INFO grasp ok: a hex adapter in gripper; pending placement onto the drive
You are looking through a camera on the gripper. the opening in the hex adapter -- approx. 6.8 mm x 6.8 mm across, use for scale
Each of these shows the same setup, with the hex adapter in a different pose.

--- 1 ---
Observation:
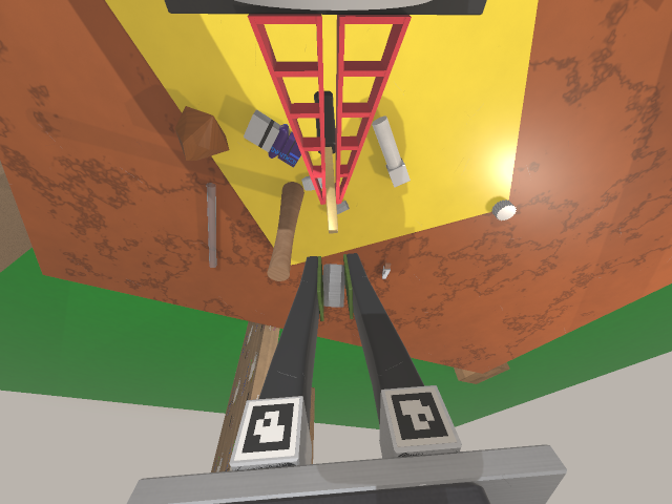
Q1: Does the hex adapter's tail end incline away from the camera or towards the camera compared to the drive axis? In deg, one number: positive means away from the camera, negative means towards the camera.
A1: 5
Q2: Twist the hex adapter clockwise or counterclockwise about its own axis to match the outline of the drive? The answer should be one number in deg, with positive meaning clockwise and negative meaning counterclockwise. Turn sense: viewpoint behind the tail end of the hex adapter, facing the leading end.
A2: -8
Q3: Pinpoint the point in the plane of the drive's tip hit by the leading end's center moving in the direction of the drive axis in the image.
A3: (332, 236)

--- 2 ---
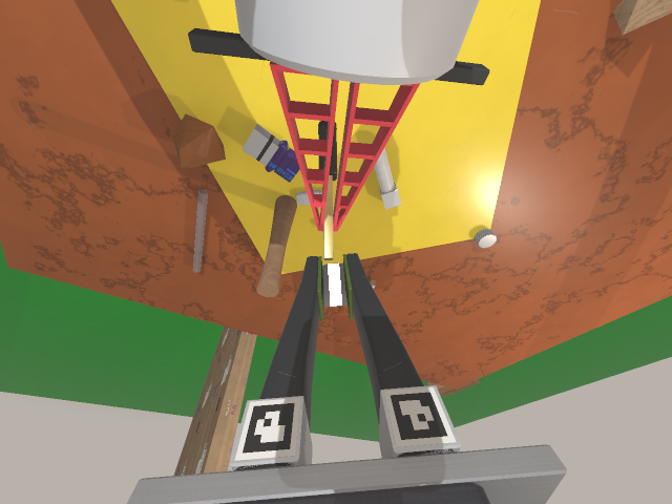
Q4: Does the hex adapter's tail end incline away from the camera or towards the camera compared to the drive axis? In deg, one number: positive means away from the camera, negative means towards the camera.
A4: 1
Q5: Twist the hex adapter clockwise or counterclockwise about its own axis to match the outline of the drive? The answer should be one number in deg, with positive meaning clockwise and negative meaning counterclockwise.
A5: 2
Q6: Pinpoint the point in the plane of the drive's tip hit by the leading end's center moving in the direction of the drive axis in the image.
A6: (332, 259)

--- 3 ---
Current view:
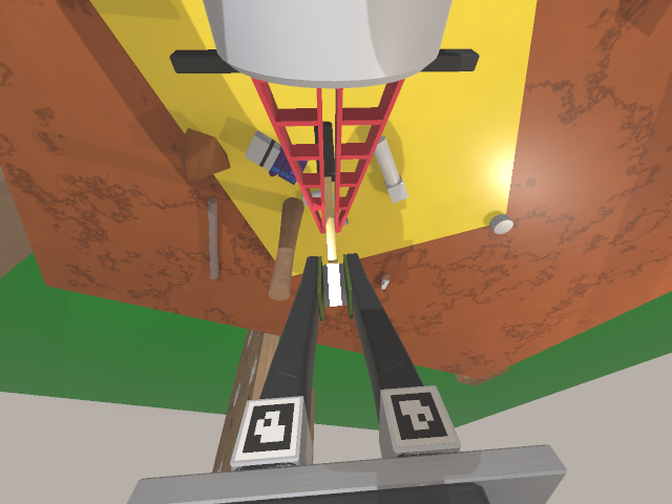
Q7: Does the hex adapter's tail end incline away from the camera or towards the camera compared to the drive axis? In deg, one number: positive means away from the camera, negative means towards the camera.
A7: 0
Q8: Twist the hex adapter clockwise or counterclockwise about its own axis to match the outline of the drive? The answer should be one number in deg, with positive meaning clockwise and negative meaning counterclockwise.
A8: 0
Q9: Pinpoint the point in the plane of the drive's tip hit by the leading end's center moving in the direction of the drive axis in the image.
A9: (332, 261)

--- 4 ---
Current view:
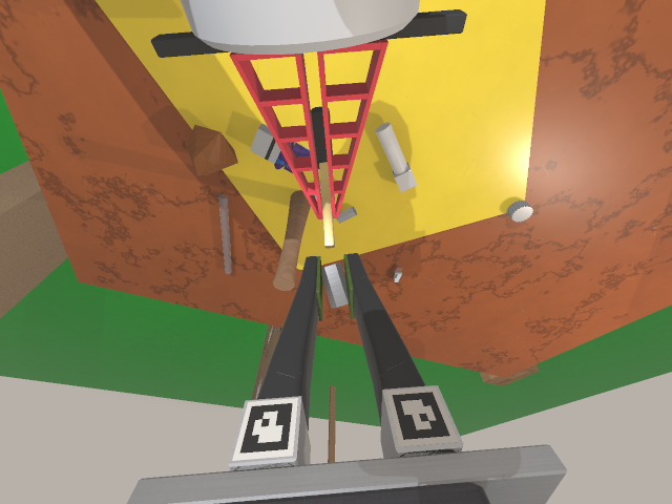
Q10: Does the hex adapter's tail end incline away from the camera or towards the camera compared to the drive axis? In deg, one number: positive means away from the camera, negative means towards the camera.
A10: 7
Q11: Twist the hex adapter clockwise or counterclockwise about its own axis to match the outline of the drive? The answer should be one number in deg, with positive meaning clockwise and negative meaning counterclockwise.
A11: -4
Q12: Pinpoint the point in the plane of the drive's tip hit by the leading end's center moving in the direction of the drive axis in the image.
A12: (328, 248)

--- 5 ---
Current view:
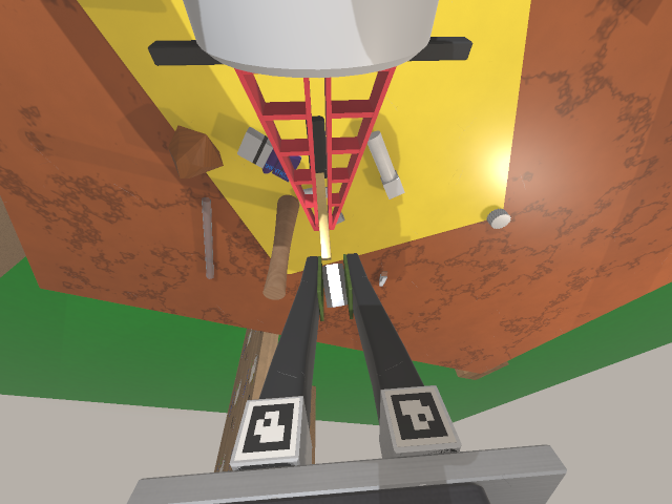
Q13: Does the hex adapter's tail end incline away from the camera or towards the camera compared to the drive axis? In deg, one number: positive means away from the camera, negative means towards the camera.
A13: 3
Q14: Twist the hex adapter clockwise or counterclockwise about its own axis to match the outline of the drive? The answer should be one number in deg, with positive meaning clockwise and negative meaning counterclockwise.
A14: 0
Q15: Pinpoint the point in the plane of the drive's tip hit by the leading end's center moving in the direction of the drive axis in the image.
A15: (331, 260)

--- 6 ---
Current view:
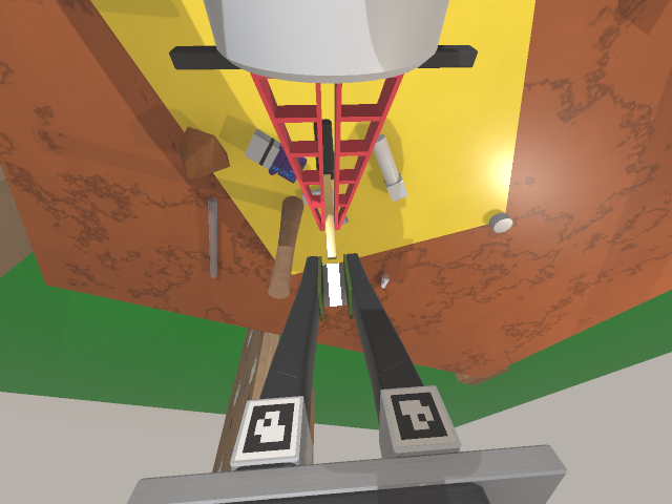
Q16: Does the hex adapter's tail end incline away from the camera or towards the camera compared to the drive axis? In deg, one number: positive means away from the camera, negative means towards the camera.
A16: 0
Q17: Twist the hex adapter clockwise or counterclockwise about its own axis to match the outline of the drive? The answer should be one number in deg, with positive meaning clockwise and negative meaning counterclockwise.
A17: 0
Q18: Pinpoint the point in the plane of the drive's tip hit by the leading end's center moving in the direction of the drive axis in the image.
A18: (332, 258)

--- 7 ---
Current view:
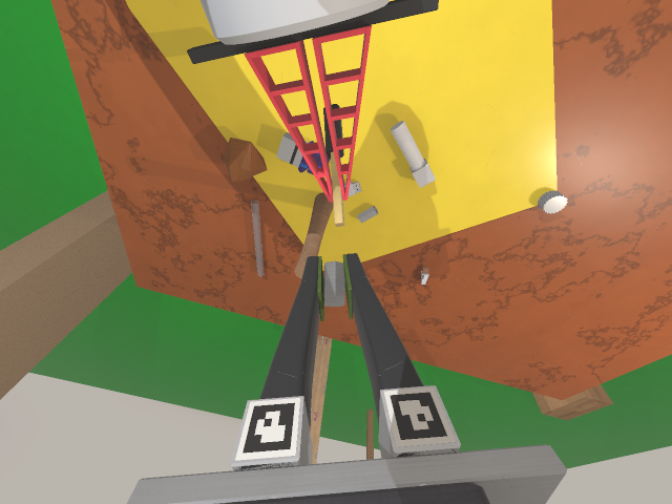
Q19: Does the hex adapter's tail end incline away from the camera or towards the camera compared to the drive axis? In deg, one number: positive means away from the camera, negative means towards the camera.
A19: -3
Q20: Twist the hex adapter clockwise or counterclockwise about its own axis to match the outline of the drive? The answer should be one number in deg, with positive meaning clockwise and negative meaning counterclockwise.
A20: 9
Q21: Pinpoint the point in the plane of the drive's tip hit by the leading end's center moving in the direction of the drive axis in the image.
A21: (331, 223)

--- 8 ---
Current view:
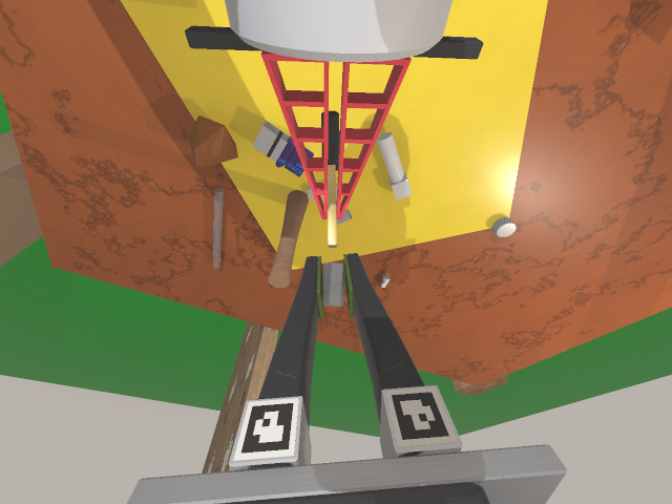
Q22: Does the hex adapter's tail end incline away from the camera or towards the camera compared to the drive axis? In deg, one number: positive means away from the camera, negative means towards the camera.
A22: -1
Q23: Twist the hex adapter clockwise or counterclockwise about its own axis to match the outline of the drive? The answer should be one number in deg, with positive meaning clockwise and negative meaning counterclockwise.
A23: -15
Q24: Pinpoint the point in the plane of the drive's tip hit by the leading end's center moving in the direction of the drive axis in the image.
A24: (334, 246)
